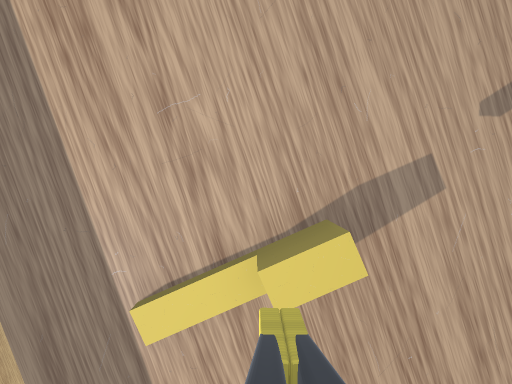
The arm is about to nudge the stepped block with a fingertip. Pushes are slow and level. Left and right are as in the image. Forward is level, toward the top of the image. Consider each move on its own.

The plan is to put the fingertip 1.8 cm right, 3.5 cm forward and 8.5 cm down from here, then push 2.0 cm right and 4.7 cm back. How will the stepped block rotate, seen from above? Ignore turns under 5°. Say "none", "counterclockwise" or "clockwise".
clockwise

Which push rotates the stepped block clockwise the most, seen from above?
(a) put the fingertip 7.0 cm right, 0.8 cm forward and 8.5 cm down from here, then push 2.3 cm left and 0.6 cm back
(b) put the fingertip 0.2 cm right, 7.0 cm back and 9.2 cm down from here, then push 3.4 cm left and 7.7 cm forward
(b)

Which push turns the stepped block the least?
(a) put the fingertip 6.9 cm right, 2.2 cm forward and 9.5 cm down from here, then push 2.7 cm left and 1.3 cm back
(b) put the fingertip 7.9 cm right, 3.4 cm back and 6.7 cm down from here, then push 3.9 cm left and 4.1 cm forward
(a)

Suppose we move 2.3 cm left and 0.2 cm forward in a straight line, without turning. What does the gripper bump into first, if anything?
Nothing
